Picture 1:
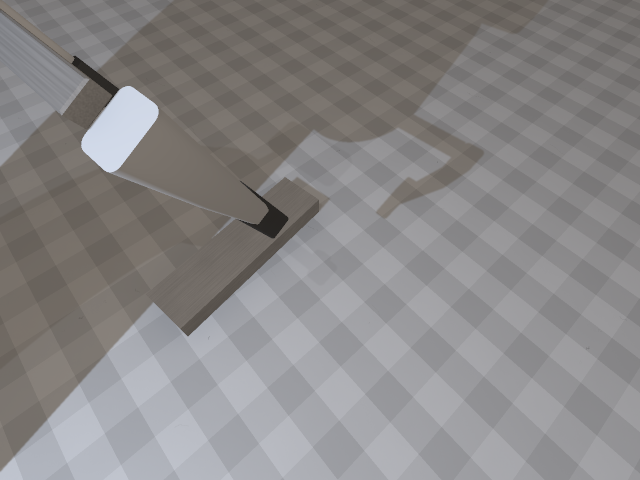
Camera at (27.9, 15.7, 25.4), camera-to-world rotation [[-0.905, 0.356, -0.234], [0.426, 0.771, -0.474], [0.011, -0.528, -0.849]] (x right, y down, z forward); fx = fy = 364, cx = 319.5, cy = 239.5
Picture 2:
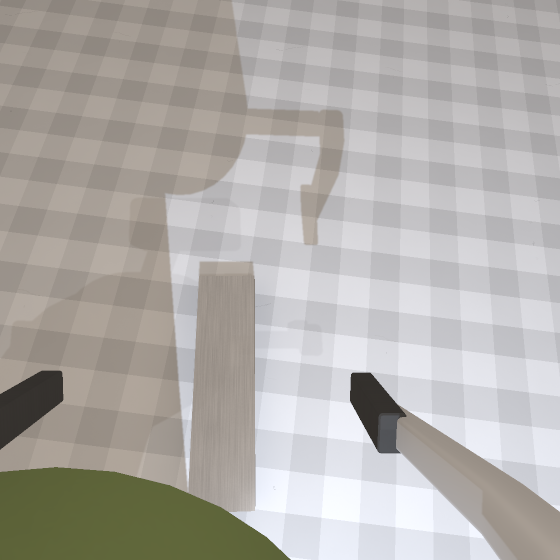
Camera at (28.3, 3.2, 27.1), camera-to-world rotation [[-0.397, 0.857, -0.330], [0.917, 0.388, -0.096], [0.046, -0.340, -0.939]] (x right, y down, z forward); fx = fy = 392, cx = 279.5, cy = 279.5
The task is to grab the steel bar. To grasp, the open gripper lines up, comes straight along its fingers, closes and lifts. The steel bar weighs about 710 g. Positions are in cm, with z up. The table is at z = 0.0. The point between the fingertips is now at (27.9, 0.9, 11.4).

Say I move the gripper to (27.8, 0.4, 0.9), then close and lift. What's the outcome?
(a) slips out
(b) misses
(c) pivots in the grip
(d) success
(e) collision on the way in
d
